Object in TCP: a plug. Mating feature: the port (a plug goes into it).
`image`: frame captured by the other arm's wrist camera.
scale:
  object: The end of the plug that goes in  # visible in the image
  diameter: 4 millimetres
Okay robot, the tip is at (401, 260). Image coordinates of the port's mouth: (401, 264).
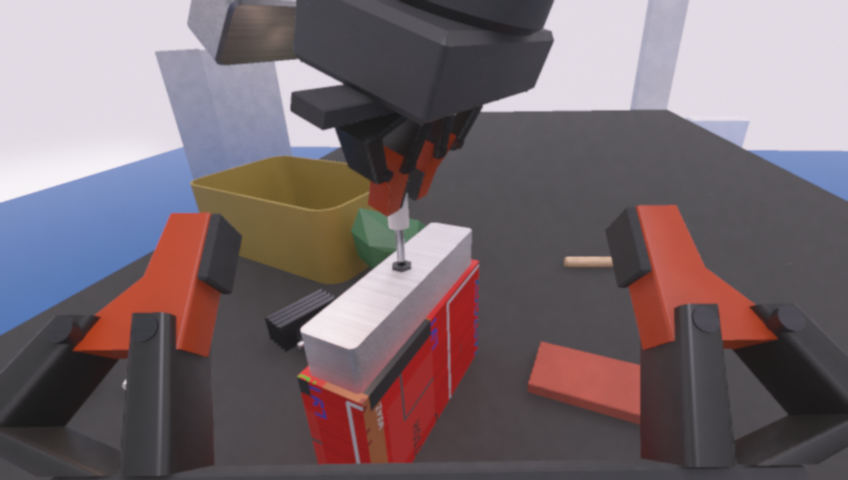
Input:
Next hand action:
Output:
It's lined up and straight, so push it straight in.
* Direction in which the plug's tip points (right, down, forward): [0.04, 0.91, 0.42]
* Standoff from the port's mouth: 2 mm
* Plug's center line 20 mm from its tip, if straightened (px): (398, 222)
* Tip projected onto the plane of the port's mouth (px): (401, 264)
